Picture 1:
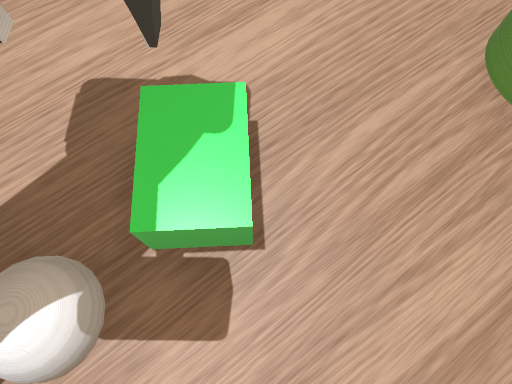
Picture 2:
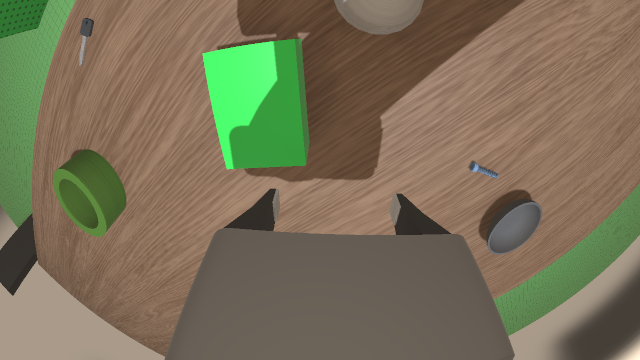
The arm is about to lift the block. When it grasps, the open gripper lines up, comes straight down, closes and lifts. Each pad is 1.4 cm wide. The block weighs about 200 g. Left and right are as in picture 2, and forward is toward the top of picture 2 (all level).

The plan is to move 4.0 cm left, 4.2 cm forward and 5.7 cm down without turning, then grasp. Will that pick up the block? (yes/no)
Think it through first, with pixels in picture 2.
Open fingertips: (236, 105) and (327, 106)
Their height above the table: 1.8 cm
Way in: a finger hits the block at (223, 106).
Answer: no

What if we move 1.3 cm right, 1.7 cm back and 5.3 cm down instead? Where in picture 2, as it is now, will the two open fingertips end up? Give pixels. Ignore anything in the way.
(306, 176) and (389, 179)

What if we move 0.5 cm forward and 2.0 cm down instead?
(283, 173) and (386, 177)

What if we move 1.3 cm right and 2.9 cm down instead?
(304, 173) and (400, 177)

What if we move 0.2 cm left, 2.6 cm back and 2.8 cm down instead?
(285, 204) and (375, 207)

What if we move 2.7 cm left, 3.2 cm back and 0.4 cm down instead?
(248, 228) and (345, 233)

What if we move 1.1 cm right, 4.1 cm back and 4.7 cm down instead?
(305, 204) and (385, 206)

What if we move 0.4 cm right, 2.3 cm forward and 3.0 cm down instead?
(289, 142) and (392, 147)
